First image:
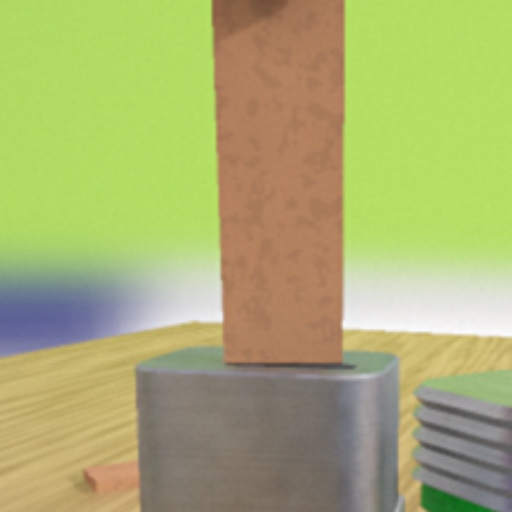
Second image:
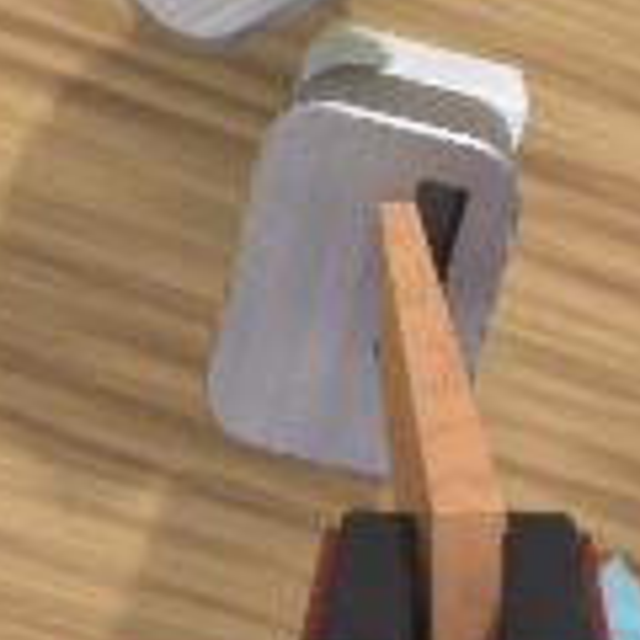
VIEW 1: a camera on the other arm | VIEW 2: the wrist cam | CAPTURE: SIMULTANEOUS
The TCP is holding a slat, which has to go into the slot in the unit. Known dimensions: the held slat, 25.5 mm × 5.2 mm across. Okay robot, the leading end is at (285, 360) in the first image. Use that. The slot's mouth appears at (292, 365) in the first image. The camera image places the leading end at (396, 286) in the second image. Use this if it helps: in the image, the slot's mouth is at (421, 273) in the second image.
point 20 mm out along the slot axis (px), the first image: (292, 274)
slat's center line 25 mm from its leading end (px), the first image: (283, 249)
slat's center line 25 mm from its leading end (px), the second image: (408, 351)
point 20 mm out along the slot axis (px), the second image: (414, 322)
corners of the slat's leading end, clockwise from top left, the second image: (378, 201), (414, 200), (413, 368), (378, 369)
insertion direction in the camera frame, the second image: [-0.01, -0.22, 0.98]
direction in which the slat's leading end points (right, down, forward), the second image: [-0.13, -0.22, 0.97]
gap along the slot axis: 0 mm
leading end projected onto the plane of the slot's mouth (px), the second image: (396, 285)
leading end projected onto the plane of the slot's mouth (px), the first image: (285, 362)

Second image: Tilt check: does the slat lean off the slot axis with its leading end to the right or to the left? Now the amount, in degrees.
7 degrees left

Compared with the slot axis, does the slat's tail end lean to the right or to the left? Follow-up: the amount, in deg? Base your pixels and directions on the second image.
7 degrees right

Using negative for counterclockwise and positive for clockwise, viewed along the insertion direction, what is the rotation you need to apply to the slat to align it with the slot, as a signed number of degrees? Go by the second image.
+14°

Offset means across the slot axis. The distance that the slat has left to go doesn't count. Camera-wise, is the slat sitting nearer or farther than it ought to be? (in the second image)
farther

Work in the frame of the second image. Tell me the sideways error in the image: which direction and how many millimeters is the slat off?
Left, 3 mm

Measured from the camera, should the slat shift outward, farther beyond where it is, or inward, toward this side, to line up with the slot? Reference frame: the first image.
Inward

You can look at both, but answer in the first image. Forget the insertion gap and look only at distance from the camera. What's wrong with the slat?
Too far from the camera.

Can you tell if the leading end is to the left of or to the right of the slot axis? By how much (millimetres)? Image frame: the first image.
2 mm left

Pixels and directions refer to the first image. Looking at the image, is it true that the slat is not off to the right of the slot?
Yes
